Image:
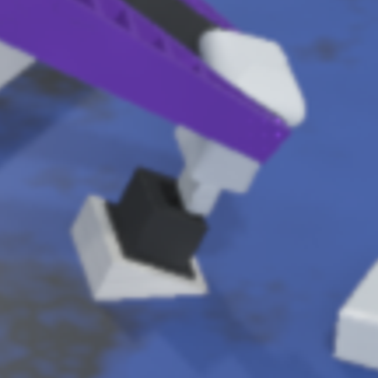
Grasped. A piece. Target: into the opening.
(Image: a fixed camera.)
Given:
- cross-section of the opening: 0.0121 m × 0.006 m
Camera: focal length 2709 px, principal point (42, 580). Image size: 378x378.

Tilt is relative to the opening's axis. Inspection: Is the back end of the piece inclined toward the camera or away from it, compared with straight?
The back end is inclined 6.0° toward the camera.
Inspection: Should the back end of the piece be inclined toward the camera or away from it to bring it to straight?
The back end should be inclined 6.0° away from the camera.
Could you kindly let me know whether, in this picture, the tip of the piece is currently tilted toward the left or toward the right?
The tip is tilted toward the right.
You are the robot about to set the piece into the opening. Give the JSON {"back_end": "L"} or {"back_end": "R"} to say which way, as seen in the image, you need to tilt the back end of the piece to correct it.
{"back_end": "R"}
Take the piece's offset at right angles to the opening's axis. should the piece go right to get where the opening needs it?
no
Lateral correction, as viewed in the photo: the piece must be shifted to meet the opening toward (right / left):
Left
